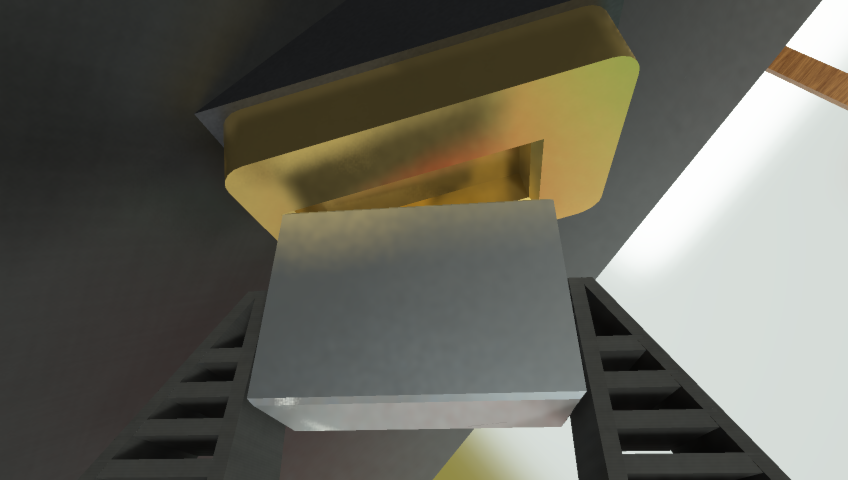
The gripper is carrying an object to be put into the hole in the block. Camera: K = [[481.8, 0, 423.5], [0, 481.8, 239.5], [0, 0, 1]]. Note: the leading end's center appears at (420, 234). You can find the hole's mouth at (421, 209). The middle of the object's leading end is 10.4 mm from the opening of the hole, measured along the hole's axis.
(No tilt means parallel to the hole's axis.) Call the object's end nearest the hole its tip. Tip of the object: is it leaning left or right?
Right.

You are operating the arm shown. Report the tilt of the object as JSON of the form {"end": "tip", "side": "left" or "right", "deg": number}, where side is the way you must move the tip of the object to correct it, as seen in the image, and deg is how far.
{"end": "tip", "side": "left", "deg": 12}

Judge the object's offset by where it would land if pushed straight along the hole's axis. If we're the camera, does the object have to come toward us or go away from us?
away from us

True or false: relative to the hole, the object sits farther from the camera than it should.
False

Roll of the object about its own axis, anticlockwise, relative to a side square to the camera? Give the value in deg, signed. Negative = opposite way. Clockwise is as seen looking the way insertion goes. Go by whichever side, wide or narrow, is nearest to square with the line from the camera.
6

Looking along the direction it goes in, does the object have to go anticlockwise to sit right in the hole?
Yes

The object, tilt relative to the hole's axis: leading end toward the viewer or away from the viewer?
Away
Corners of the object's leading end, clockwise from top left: (289, 213), (547, 198), (536, 253), (318, 263)
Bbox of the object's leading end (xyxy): [289, 198, 547, 263]
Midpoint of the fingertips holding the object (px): (419, 302)
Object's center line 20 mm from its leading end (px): (420, 322)
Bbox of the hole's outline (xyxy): [293, 147, 534, 259]
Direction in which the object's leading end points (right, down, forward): [0.00, -0.85, 0.53]
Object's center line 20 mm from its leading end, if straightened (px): (442, 322)
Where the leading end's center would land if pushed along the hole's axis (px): (411, 194)
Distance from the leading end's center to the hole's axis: 7.5 mm
